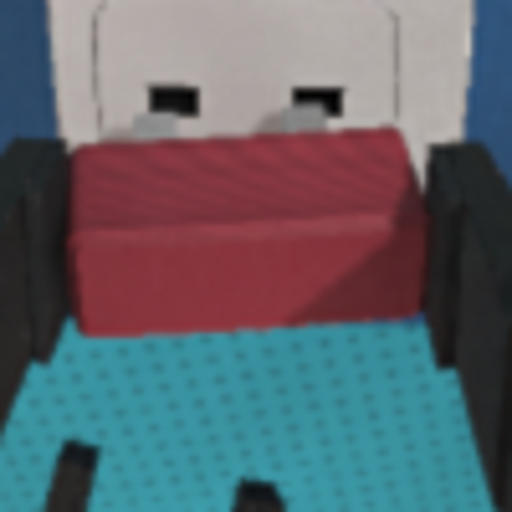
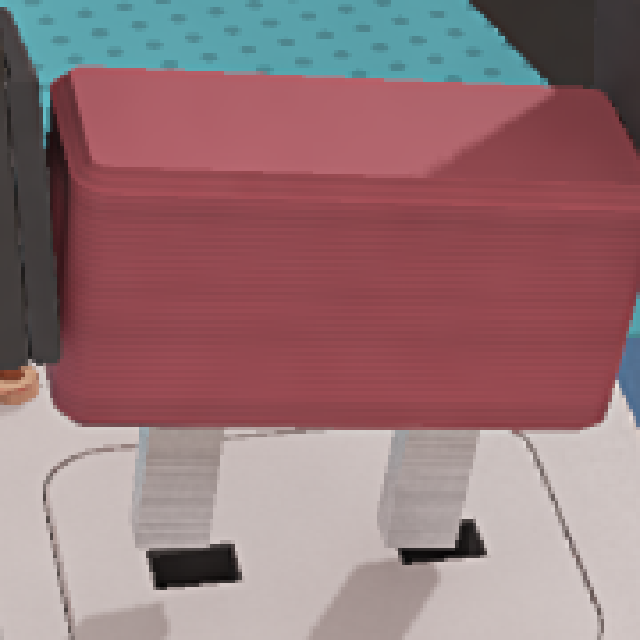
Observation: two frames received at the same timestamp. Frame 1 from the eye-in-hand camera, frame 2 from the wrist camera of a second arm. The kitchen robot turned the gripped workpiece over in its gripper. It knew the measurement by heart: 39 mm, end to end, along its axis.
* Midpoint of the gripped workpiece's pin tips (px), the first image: [228, 118]
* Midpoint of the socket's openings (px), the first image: [245, 102]
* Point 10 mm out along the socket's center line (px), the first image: [243, 138]
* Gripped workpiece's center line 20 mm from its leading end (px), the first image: [240, 196]
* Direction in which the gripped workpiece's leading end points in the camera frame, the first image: [-0.10, -0.42, 0.90]
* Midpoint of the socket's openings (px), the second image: [317, 553]
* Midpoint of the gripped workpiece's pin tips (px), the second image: [292, 537]
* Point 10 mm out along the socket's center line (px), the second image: [319, 461]
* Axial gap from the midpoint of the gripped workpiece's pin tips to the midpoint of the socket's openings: 3.0 mm
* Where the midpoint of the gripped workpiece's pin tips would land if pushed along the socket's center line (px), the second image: [292, 564]
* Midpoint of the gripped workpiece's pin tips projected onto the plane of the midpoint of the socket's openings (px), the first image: [229, 108]

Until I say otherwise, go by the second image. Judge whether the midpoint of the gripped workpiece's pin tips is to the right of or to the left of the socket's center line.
Left

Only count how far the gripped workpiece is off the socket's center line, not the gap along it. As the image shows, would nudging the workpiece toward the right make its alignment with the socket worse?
No

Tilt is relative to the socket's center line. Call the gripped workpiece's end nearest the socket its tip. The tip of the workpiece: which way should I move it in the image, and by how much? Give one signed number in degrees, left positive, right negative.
-7°

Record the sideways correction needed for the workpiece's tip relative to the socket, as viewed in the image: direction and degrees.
Right, 7°

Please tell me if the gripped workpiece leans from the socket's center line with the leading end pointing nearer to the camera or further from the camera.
Nearer

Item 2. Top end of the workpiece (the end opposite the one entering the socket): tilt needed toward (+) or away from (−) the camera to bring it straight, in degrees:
2°

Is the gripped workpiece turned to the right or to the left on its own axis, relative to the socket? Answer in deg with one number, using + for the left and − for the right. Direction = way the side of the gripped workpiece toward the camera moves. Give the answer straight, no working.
0

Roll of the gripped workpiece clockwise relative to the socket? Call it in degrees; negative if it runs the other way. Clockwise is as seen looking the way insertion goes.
0

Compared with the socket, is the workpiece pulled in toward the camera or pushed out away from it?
Pulled in

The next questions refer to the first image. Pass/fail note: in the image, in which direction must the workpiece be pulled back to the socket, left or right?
Right

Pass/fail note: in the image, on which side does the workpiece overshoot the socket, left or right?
Left
